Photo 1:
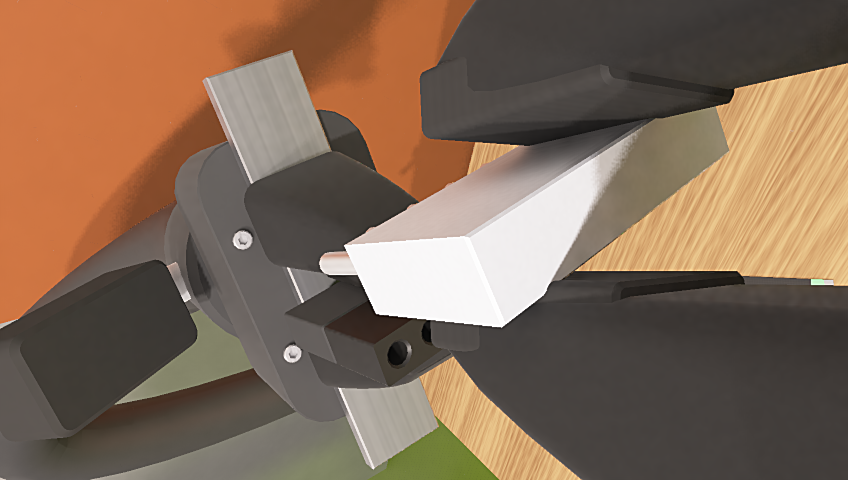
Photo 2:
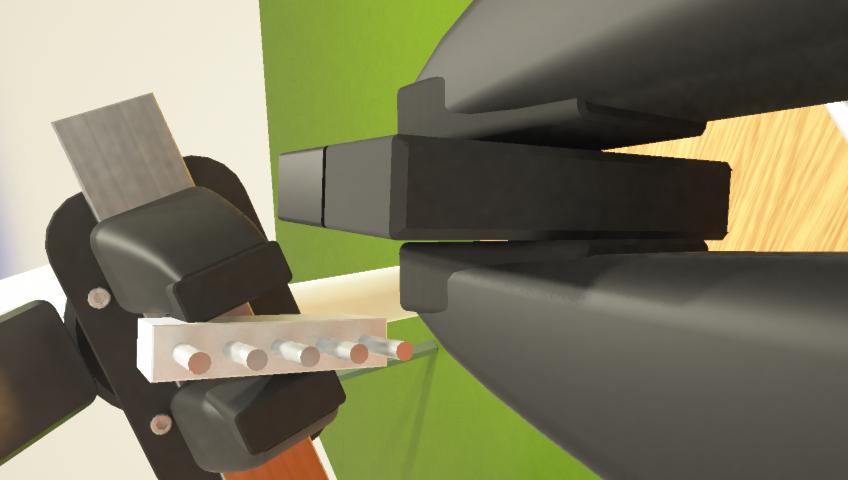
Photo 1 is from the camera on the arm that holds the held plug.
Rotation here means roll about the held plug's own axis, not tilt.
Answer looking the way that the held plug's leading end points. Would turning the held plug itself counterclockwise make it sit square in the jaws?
No
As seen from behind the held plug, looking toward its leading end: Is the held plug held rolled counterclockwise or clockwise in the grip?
Counterclockwise
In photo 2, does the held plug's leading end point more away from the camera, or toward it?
Toward
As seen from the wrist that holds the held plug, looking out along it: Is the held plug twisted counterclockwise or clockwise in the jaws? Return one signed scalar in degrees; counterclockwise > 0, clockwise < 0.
25
